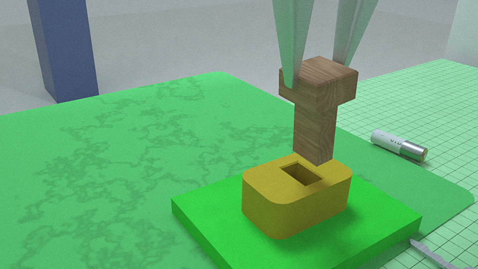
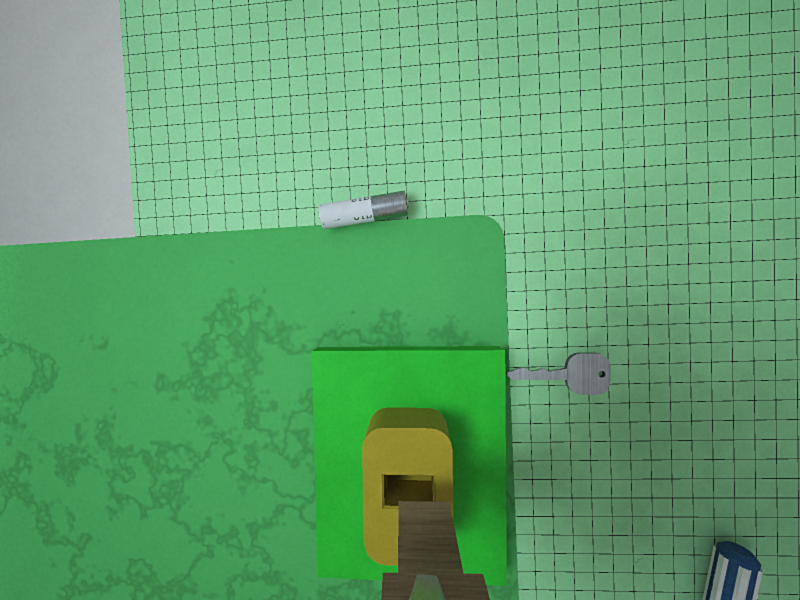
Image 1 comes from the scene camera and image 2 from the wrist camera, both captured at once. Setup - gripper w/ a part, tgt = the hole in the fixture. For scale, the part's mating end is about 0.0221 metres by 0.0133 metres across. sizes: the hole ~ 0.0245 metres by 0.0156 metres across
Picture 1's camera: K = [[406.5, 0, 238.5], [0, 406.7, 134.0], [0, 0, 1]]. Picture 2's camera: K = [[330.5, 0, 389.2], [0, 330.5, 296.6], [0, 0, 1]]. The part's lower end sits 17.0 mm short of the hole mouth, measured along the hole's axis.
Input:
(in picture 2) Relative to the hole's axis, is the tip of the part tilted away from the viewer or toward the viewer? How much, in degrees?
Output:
5.4° toward

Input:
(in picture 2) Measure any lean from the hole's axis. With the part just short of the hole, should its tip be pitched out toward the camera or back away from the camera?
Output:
Back away from the camera

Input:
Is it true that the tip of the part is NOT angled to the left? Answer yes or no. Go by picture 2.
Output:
no

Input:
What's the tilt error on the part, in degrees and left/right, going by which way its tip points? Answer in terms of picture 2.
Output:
1.8° left

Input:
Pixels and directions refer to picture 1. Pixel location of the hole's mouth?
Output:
(301, 172)

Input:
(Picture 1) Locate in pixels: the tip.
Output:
(312, 154)

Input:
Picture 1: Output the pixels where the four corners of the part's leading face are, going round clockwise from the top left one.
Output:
(292, 150), (308, 143), (332, 159), (316, 166)

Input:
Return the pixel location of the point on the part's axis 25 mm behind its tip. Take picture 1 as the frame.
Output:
(314, 120)

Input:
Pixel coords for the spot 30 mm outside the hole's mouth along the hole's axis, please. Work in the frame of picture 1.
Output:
(306, 132)

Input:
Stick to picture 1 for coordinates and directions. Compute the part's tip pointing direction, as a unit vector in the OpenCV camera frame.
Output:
[0.04, 0.85, 0.53]

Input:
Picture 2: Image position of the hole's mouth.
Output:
(408, 492)

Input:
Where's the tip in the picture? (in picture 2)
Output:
(424, 515)

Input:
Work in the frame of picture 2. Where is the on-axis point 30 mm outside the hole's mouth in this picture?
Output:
(407, 538)

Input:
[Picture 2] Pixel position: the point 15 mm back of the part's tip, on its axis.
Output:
(426, 544)

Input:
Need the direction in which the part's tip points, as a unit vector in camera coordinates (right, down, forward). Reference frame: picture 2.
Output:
[0.04, -0.13, 0.99]

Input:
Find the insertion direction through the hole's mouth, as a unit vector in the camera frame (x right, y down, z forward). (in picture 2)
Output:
[0.07, -0.03, 1.00]

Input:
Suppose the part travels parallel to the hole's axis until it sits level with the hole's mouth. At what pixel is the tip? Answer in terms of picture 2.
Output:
(422, 491)

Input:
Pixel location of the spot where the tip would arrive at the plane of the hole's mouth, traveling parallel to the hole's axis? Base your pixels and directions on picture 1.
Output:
(309, 177)
